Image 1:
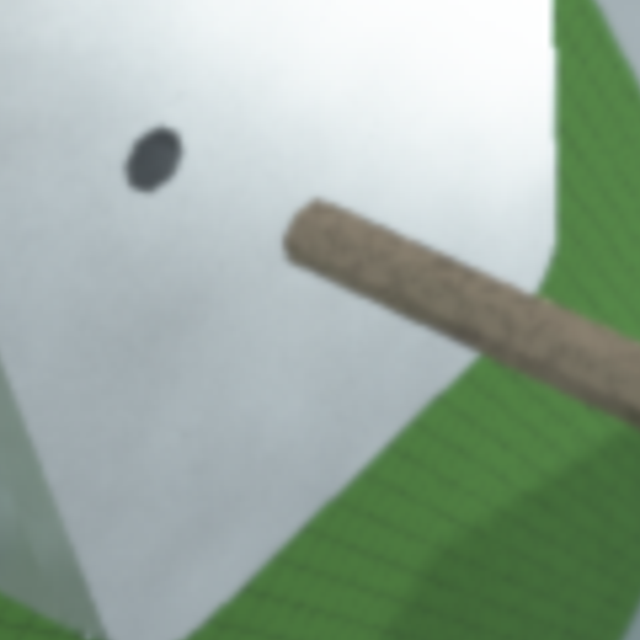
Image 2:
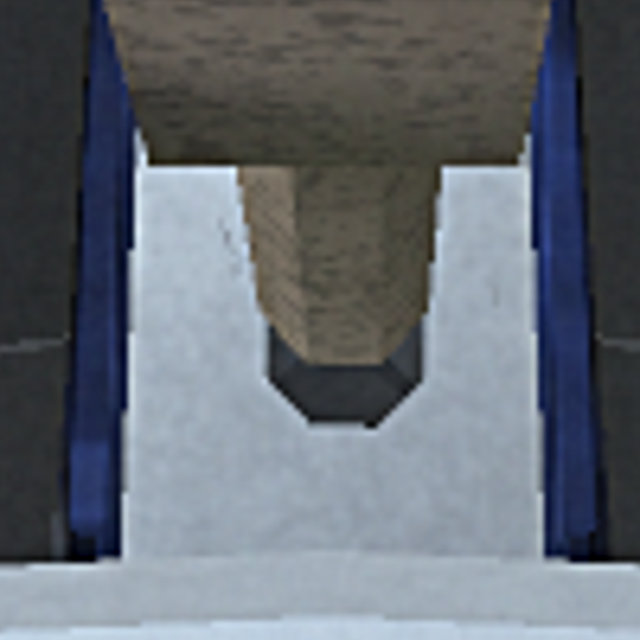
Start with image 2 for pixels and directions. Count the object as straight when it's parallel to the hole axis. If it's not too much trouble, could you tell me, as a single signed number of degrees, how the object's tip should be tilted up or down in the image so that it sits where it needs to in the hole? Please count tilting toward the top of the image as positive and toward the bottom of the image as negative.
-2°
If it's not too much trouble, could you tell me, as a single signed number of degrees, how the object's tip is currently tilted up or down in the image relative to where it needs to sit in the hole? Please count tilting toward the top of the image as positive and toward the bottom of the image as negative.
+2°
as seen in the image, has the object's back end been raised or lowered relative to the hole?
it's been lowered.
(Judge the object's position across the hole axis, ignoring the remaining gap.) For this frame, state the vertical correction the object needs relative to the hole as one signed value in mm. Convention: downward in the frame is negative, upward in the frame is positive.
+0.6 mm
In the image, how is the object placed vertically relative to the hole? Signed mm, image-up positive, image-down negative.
-0.6 mm
